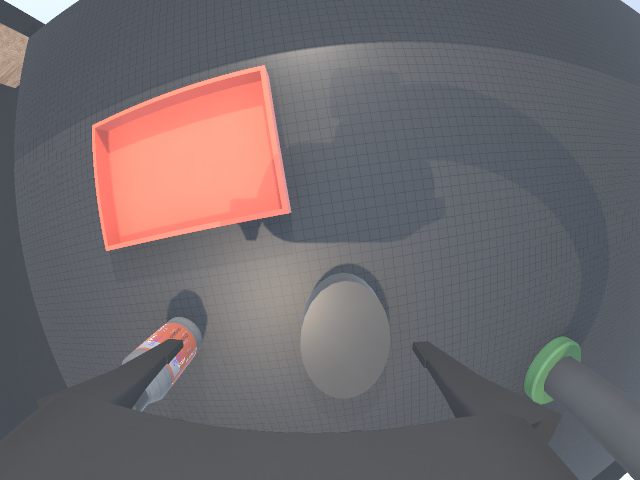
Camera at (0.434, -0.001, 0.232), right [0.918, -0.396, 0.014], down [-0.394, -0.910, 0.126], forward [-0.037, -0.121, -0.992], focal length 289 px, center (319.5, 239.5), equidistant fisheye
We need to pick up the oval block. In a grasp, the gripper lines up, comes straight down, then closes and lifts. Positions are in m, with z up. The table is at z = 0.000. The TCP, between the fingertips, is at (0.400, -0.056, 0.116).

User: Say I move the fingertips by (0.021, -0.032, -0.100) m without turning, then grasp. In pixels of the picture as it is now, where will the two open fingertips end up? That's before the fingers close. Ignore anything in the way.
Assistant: (275, 312) and (408, 309)

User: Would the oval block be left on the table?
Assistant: No
